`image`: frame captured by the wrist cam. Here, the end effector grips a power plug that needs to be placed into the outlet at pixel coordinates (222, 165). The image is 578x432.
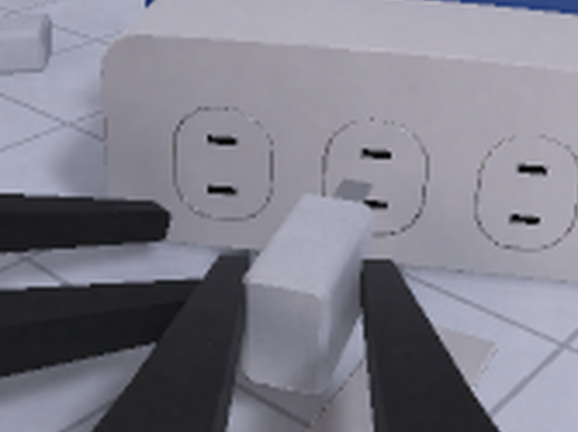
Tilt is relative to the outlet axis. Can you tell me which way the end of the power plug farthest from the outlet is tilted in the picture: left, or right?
Left

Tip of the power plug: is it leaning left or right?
Right.

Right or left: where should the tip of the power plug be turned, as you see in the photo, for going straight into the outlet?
left

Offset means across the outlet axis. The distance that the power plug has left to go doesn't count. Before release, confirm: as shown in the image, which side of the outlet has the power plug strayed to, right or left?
Right

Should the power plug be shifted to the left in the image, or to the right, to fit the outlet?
It should be shifted to the left.

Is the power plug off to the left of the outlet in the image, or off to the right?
It's off to the right.
